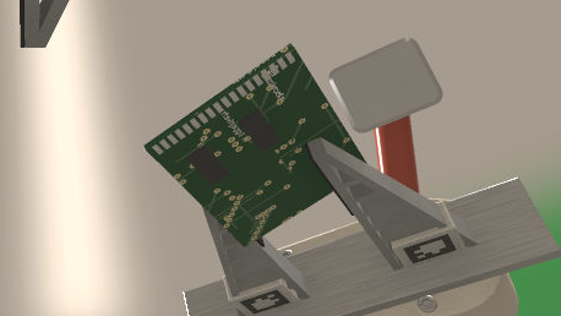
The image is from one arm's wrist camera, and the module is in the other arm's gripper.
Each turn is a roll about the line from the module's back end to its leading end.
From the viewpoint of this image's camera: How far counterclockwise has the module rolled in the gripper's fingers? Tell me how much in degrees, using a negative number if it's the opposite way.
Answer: 14.0
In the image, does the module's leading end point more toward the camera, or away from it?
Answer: Toward
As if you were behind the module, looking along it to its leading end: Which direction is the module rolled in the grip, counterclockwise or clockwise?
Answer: Clockwise
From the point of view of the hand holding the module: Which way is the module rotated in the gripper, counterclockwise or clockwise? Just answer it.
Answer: Clockwise
